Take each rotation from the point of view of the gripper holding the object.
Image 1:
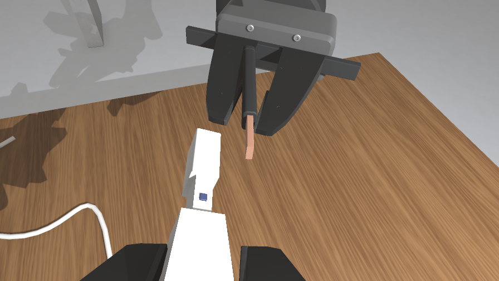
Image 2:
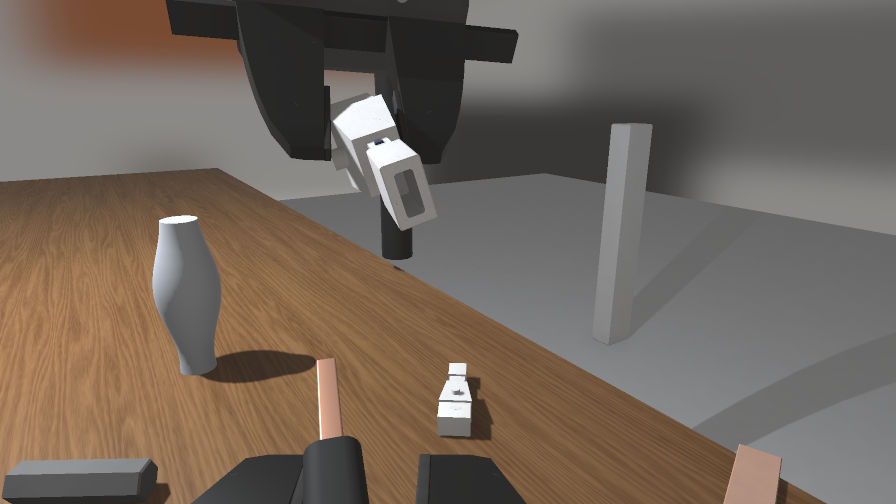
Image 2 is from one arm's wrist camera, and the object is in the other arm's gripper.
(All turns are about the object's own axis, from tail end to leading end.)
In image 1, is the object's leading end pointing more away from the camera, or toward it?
away

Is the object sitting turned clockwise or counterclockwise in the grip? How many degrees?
clockwise, 21 degrees
